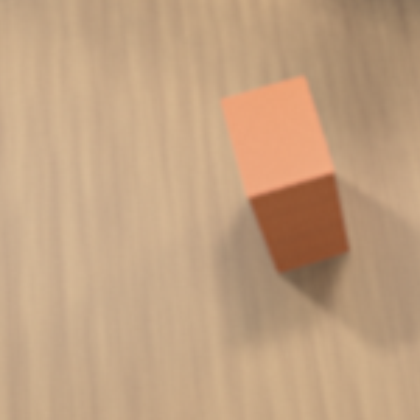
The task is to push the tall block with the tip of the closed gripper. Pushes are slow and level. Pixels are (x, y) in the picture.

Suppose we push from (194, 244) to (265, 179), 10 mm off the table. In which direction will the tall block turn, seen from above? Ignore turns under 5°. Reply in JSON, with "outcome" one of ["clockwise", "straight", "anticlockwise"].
{"outcome": "clockwise"}
